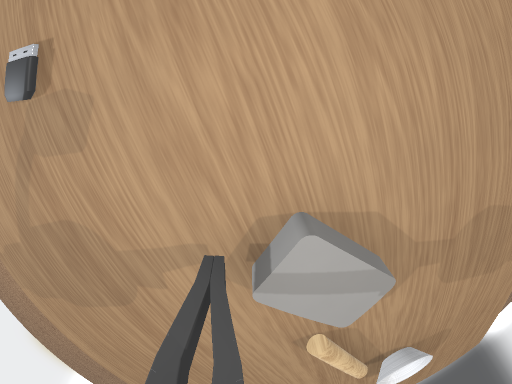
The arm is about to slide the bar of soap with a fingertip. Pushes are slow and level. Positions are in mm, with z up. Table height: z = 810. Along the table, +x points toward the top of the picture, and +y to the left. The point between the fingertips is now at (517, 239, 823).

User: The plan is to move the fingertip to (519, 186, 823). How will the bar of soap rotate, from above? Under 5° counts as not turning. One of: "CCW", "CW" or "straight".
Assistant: CW
